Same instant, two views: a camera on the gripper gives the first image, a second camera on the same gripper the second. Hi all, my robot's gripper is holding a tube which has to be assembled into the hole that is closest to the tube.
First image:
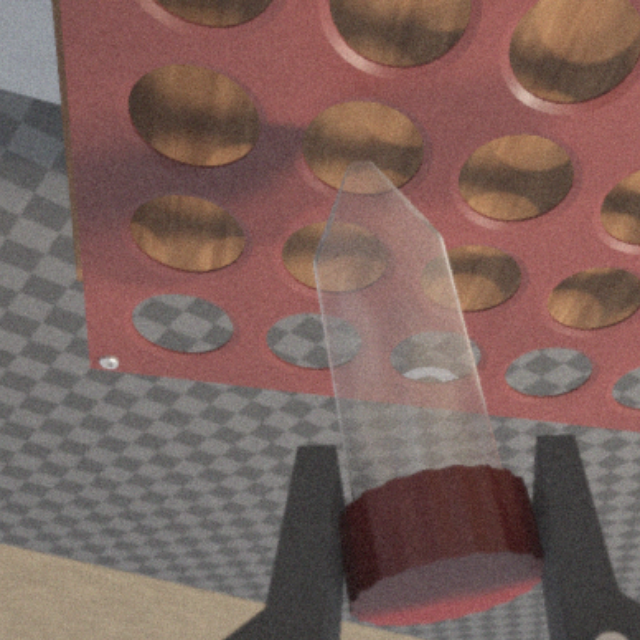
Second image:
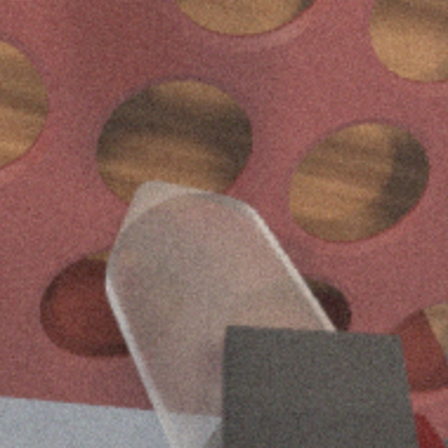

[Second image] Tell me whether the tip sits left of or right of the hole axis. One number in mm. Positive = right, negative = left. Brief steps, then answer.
Tip at (152, 198), hole at (176, 153)
Gap along the axis ≈ 12.4 mm
Pushed straight in, it lands at (139, 154)
Its miss has a component of 35.4 px left
Scale that way ≈ 5.87 px/mm
Offset = 35.4 / 5.87 = 6.0 mm
Answer: -6.0
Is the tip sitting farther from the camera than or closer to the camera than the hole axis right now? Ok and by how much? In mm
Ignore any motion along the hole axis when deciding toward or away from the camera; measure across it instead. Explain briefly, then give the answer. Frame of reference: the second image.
The second image: tip at (152, 198), hole at (176, 153)
The first image: tip at (361, 171), hole at (363, 154)
Let g be the gap along the axis, d the offset away from the second image's camera, and s the offset to the right in the second image
s ≈ -6.0 mm
In the second image it looks 5.7 mm out along the axis: 0.6 g + 0.8 d + 0.02 s = 5.7
In the first image it looks -0.4 mm across the axis (right is positive): -0.93 d + 0.38 s = -0.4
Solving: g = 12.4 mm, d = -2.0 mm
Answer: 2.0 mm closer
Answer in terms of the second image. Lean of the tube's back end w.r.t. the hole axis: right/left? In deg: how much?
6° right
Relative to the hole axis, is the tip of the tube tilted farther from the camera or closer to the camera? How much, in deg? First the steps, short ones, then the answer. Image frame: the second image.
If it were straight, the tube would be seen about 38° from end-on
It's seen about 31° from end-on
Its back end leans 38 - 31 = 7° closer to the camera, so its tip points farther from the camera
Answer: 7° farther
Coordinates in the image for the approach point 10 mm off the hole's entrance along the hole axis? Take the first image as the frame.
(362, 186)
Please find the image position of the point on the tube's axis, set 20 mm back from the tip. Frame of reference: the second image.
(185, 259)
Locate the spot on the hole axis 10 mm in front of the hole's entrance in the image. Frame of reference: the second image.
(188, 188)
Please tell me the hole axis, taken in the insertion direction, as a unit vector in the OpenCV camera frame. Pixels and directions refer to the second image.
[-0.27, -0.69, 0.68]
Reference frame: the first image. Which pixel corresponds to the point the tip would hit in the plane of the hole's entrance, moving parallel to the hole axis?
(361, 132)
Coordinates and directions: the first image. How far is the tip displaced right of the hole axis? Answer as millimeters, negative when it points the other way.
-0.4
